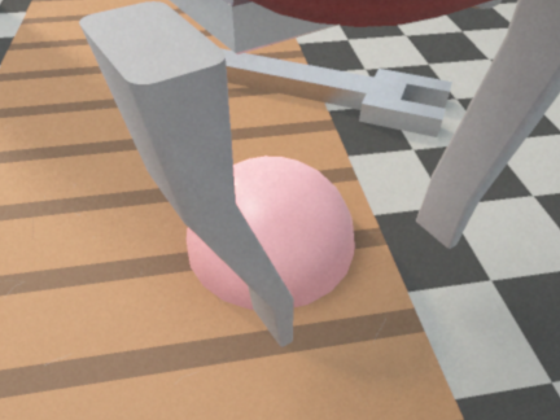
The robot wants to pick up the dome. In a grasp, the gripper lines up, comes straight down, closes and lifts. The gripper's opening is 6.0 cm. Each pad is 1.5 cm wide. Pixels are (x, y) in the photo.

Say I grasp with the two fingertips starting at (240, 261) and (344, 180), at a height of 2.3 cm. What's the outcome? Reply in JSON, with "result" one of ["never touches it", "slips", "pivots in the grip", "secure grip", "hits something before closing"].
{"result": "slips"}
